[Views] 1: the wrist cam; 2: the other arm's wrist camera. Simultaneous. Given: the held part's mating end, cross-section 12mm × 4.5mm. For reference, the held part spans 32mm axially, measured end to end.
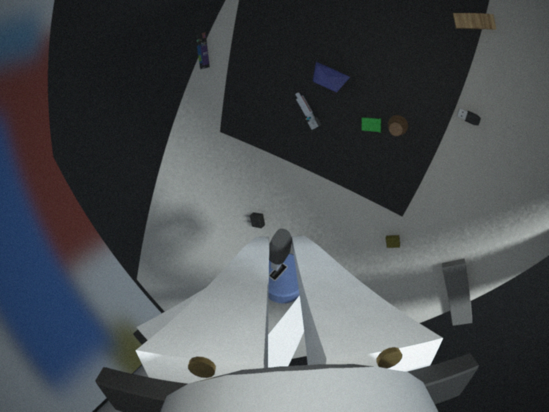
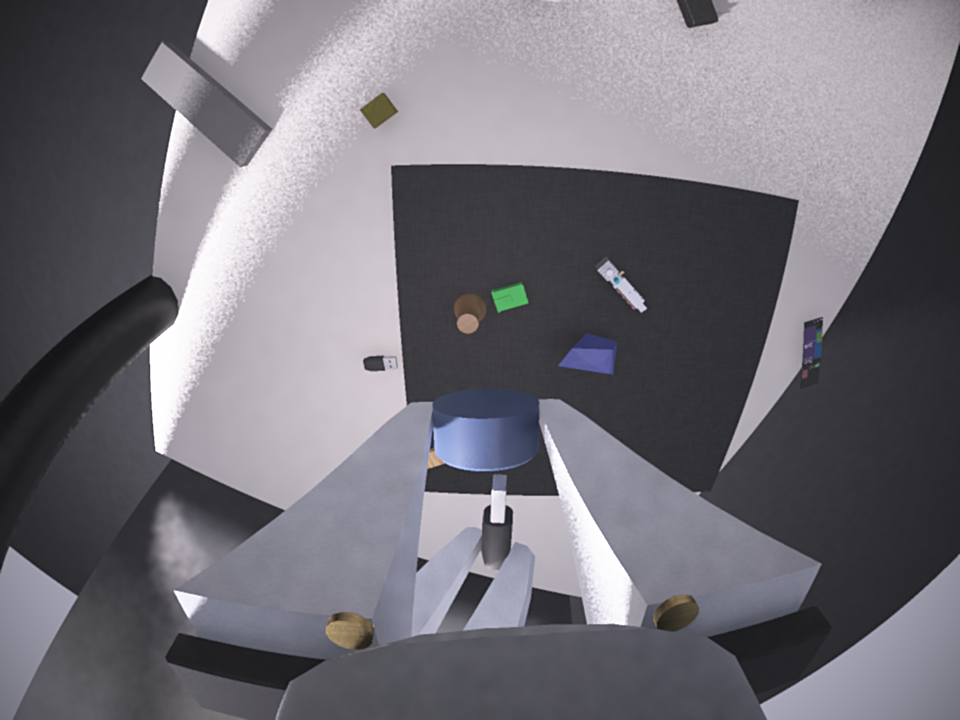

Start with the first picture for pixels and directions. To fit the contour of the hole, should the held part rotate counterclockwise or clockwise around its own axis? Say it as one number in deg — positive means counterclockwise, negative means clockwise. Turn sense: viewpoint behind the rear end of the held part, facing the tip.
-10
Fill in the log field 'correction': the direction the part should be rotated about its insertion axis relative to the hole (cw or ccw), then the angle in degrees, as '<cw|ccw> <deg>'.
cw 10
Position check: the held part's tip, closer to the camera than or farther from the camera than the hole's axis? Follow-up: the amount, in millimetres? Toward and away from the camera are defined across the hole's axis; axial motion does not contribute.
Farther, 1.3 mm
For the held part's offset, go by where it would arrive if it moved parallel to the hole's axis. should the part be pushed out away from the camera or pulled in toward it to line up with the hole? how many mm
pulled in toward the camera, 1.3 mm
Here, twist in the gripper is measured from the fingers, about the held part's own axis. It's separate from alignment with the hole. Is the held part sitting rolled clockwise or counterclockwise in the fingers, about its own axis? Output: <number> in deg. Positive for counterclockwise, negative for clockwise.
-31
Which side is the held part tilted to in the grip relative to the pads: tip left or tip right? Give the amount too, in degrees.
Left, 1 degree
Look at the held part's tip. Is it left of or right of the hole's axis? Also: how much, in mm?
Right, 0.7 mm
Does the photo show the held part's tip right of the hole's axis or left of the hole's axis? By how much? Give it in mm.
Right, 0.7 mm
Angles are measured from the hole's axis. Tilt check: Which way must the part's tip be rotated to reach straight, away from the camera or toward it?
The tip must be rotated 2° toward the camera.
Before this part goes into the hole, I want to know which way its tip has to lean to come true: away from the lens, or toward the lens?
Toward the lens
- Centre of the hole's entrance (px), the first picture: [278, 271]
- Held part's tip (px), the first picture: [278, 262]
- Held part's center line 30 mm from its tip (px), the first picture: [280, 239]
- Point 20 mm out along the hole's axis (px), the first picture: [277, 257]
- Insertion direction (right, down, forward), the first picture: [0.03, 0.62, 0.78]
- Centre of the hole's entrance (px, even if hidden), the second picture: [498, 451]
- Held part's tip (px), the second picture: [499, 482]
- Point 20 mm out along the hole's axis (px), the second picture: [499, 507]
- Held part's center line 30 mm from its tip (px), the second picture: [495, 557]
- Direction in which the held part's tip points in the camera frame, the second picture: [0.03, -0.98, -0.19]
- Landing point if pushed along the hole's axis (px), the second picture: [499, 449]
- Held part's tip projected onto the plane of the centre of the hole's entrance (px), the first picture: [279, 269]
